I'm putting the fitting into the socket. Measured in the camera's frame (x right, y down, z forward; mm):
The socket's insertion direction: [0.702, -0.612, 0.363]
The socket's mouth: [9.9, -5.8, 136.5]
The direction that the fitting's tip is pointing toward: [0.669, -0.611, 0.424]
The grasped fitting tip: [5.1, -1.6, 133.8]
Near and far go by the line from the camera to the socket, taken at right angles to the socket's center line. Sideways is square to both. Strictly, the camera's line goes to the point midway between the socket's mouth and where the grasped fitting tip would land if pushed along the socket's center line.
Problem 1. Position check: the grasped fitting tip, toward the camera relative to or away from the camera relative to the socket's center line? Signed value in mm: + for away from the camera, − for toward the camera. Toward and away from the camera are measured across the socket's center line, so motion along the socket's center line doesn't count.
0
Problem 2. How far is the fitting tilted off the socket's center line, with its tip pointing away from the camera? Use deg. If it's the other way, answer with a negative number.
3.7
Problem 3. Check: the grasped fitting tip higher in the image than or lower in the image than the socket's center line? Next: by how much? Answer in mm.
0 mm
